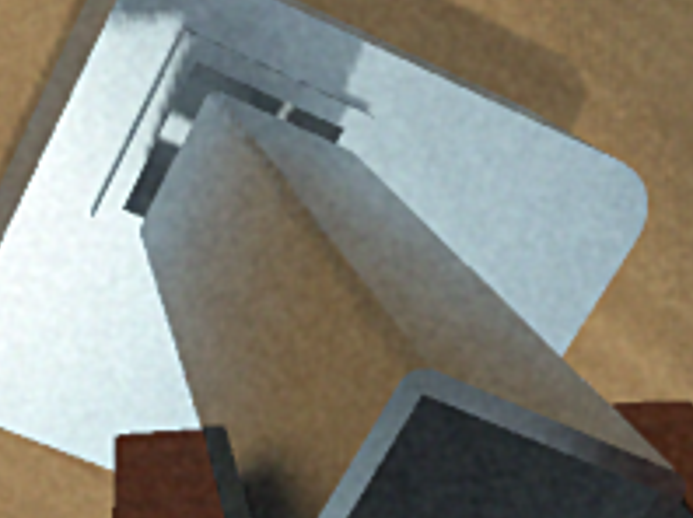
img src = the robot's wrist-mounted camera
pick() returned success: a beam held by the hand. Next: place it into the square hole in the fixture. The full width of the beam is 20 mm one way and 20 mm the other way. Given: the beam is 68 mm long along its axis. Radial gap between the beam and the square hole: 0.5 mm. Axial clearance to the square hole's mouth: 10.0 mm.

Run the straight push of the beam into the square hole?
Yes. It's lined up and straight, so push it straight in.
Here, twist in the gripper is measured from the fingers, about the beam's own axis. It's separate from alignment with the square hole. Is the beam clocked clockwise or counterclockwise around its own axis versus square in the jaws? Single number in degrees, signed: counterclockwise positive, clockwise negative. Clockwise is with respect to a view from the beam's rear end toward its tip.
-28
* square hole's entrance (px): (232,169)
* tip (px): (247,196)
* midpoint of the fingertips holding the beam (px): (395,439)
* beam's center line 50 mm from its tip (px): (380,409)
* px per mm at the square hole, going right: 7.8
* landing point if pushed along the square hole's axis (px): (231,170)
